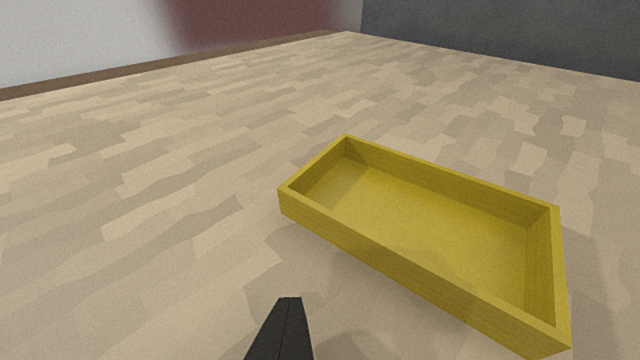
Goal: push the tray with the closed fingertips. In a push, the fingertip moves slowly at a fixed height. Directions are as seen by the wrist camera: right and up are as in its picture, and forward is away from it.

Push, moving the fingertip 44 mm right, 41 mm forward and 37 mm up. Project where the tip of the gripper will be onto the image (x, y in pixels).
(380, 205)

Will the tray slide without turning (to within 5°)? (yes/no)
no
